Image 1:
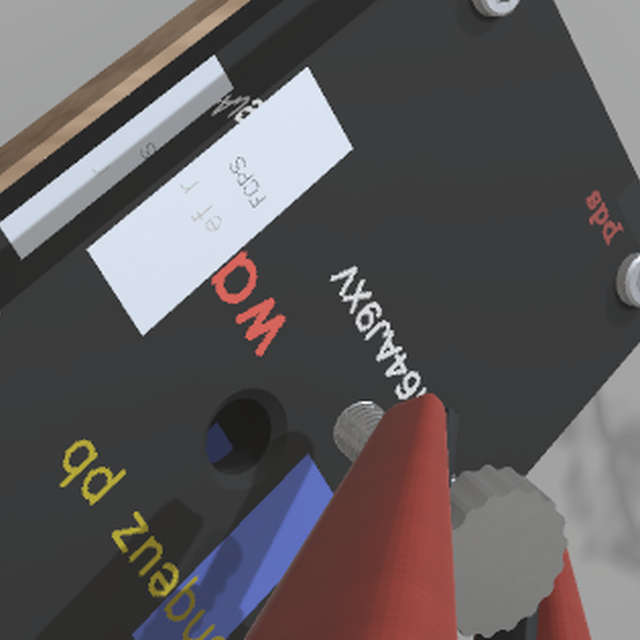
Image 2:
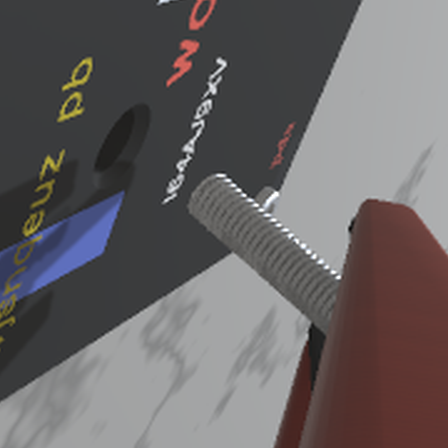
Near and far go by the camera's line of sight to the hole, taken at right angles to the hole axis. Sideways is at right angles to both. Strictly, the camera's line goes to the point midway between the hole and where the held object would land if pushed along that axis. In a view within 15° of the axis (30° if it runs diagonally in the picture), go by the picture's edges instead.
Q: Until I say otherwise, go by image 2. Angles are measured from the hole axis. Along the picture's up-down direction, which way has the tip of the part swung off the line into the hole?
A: Upward

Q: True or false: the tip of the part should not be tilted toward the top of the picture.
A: True

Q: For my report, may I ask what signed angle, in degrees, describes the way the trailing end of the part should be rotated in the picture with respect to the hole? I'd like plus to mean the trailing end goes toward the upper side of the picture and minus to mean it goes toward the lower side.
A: +9°

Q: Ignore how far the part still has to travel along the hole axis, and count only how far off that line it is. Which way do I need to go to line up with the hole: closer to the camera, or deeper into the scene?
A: Closer to the camera.

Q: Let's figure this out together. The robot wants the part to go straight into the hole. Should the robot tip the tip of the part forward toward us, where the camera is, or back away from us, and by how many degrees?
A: Forward toward us, 12 degrees.

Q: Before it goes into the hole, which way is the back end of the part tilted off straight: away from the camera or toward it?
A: The back end is tilted 12° toward the camera.
